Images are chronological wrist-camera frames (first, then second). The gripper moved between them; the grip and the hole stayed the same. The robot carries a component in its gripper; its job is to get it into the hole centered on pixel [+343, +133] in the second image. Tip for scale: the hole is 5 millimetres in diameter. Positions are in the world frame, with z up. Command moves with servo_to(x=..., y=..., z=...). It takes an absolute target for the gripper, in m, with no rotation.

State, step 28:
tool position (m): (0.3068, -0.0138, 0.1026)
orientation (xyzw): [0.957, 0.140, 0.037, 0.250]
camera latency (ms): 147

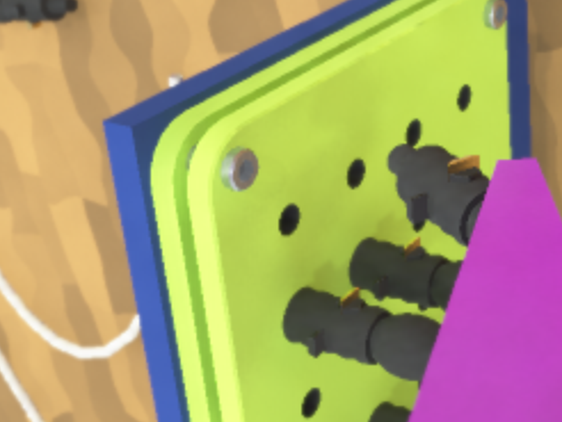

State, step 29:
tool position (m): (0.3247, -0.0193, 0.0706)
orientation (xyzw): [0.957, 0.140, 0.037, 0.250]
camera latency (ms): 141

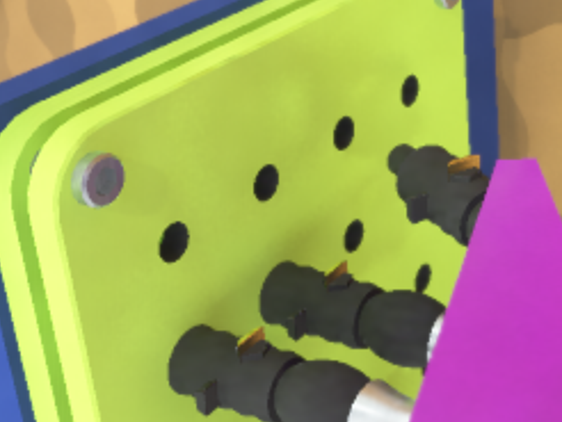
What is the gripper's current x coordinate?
0.3247

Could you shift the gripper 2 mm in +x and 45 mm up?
servo_to(x=0.3267, y=-0.0193, z=0.1156)
